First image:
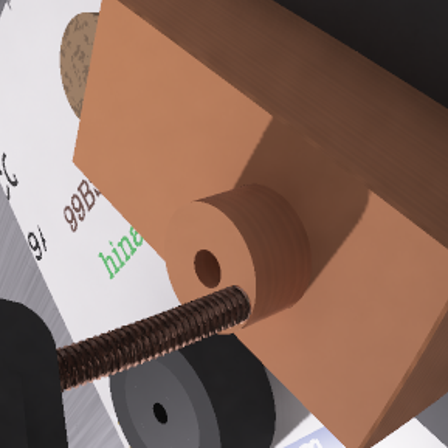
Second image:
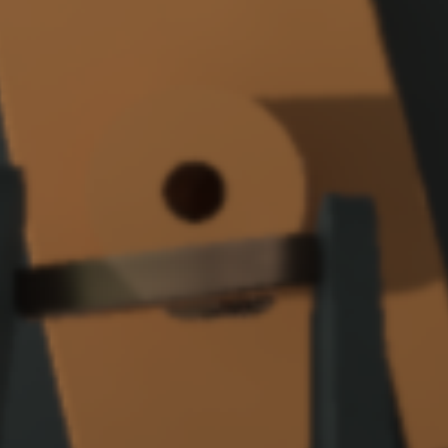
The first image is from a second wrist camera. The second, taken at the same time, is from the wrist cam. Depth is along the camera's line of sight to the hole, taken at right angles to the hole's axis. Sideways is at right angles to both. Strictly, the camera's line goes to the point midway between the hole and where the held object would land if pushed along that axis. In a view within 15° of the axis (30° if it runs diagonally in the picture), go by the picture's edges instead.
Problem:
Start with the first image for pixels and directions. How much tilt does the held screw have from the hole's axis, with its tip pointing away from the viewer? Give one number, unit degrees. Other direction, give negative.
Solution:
-4
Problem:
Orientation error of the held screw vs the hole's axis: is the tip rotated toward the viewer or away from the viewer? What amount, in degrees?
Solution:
Toward, 4°
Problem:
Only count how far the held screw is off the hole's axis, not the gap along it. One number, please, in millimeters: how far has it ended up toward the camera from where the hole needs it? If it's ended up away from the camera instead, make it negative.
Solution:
+8 mm
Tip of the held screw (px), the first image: [239, 302]
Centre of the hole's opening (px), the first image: [207, 268]
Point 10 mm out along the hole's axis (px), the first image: [147, 290]
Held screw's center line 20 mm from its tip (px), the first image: [98, 357]
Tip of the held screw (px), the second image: [249, 287]
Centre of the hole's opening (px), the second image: [194, 191]
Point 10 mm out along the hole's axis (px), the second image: [178, 184]
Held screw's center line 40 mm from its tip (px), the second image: [143, 278]
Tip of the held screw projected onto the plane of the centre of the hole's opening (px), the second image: [252, 287]
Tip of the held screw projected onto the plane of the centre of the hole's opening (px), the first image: [257, 295]
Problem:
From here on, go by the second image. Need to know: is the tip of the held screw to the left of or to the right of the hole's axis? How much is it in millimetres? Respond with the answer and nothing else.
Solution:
Right, 5 mm
